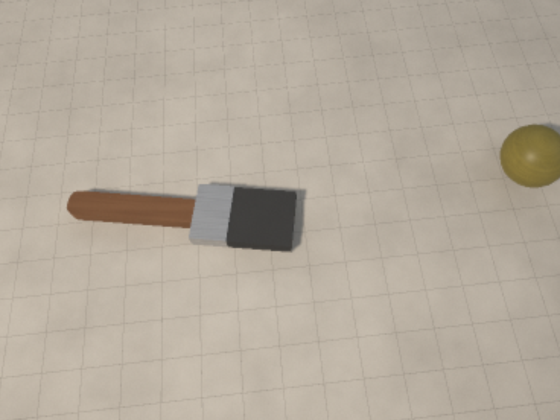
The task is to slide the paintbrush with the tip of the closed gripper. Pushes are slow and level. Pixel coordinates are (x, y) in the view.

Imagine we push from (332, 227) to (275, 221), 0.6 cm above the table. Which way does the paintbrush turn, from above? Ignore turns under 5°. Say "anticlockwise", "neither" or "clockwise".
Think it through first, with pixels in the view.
In the view, it goes mostly left.
The center of mass is at (199, 214).
The push's line passes through the center of mass.
Pushing left, through the center of mass, slides it with almost no turn.
Answer: neither
